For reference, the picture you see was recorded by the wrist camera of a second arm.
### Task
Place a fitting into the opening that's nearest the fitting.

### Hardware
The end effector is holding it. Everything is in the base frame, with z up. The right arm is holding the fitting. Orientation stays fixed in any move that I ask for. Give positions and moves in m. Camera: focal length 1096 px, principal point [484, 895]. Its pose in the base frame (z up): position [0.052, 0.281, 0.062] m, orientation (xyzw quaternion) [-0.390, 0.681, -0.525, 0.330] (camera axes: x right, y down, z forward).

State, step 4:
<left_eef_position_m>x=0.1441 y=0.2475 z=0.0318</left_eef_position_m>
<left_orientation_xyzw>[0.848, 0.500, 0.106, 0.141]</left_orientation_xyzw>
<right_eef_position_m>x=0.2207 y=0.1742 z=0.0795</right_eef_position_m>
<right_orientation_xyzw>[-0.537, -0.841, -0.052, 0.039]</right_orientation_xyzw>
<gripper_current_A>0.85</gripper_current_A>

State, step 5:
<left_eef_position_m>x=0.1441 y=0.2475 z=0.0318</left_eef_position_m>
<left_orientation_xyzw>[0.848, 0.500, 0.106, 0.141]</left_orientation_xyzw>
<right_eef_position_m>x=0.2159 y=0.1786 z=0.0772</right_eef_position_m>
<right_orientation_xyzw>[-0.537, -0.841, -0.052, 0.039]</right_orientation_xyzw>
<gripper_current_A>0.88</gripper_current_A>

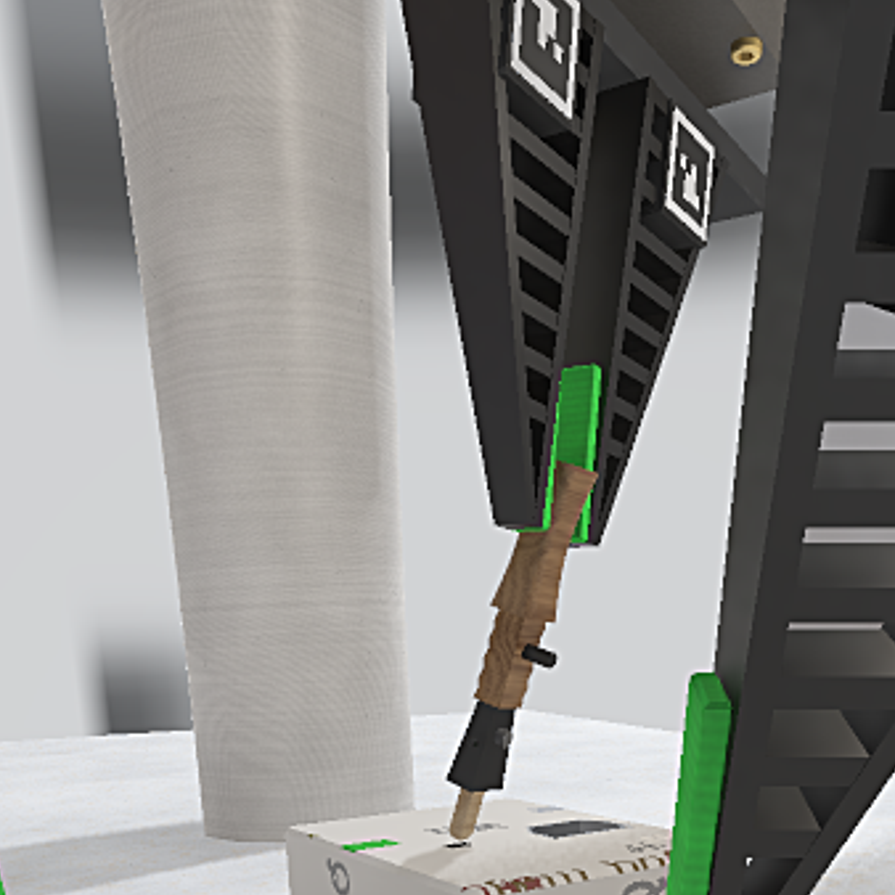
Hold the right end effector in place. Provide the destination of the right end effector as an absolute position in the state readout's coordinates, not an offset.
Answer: x=0.2159 y=0.1786 z=0.0772

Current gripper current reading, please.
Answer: 0.88 A
